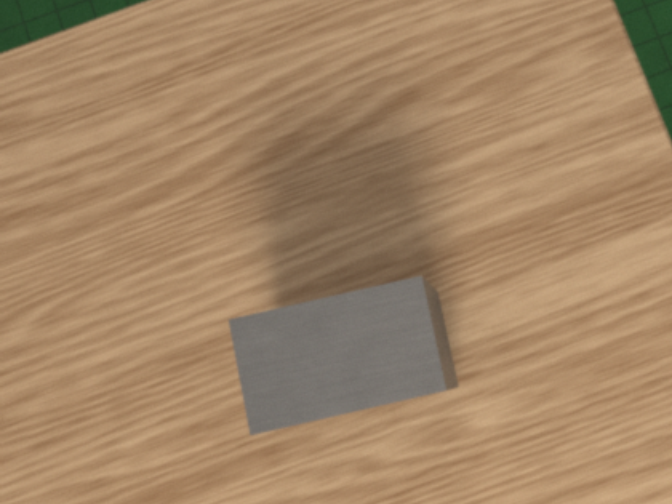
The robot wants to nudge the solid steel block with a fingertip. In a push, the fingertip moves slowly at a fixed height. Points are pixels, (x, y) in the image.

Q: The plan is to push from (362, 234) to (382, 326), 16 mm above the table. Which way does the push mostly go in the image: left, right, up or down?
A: down

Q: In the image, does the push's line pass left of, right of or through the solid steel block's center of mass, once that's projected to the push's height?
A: Right of it

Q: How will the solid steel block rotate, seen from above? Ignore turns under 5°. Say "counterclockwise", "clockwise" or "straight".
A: clockwise
